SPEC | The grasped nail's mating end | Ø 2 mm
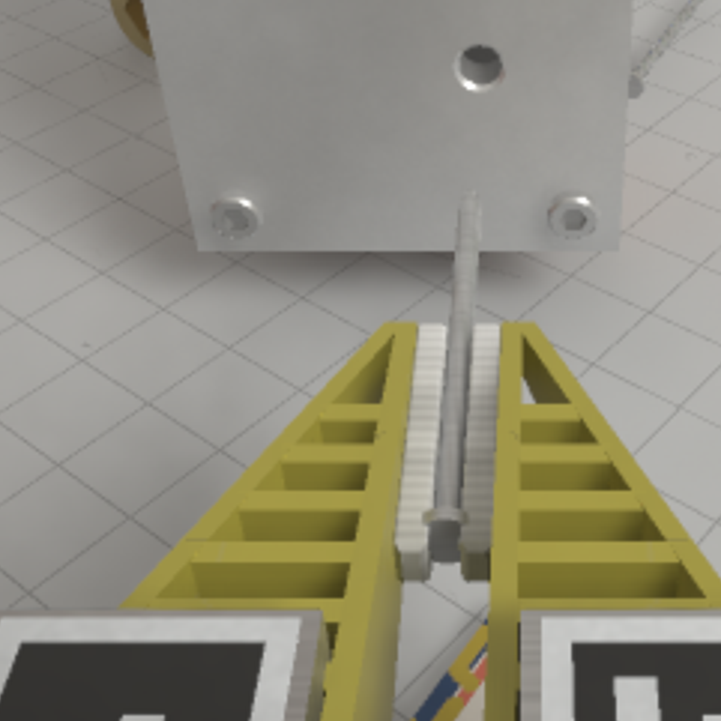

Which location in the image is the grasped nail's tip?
[471, 188]
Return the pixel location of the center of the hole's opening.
[480, 67]
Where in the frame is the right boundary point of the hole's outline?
[501, 69]
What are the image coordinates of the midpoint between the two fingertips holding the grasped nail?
[460, 341]
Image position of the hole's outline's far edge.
[478, 87]
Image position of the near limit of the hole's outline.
[481, 47]
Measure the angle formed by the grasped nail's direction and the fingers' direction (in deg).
0
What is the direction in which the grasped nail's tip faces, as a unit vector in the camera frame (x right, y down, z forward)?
[0.00, -0.65, 0.76]
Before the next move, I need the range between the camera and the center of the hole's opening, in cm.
12.8 cm
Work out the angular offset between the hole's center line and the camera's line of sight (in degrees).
28
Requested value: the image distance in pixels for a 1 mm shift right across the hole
9.7
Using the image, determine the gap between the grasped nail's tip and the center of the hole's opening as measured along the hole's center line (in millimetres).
22
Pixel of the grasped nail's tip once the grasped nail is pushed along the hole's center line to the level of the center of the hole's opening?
[480, 67]
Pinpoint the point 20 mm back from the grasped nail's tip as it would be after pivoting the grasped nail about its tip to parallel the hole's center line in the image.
[460, 333]
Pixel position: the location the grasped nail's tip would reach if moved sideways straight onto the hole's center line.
[471, 188]
